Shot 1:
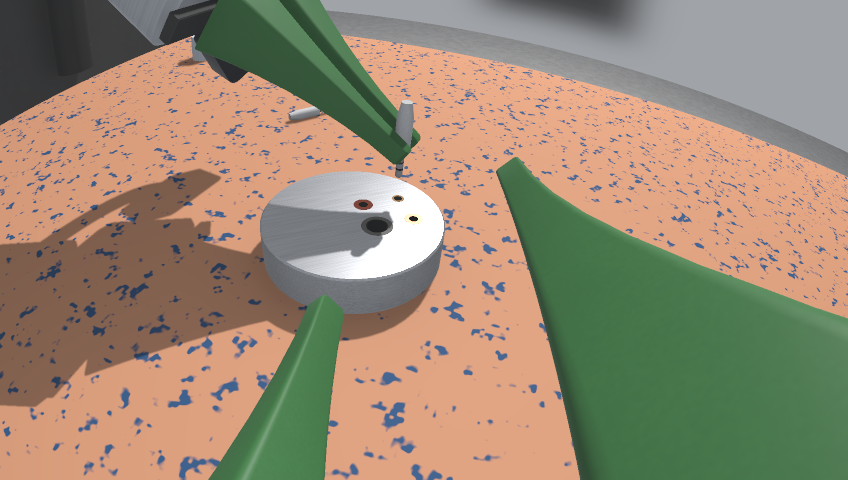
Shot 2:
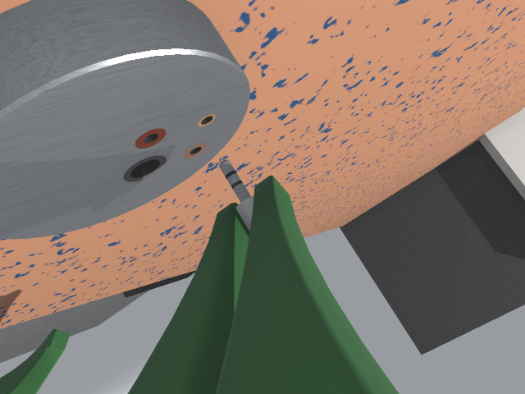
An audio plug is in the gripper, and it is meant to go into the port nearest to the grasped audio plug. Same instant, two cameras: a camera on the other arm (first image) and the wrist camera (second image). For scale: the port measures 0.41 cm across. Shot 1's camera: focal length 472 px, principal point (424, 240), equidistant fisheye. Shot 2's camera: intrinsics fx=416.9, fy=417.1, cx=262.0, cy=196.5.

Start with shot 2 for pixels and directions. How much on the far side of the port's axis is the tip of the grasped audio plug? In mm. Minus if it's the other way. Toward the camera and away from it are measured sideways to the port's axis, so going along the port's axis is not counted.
0.7
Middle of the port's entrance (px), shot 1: (397, 198)
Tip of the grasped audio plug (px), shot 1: (398, 176)
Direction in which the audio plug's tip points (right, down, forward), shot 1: [-0.13, 0.78, 0.61]
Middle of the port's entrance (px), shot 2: (206, 120)
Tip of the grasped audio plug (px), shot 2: (223, 162)
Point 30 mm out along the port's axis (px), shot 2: (256, 203)
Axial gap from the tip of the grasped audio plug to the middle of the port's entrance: 13.8 mm
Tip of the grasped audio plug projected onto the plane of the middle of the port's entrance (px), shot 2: (201, 124)
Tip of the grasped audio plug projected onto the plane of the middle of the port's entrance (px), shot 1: (396, 200)
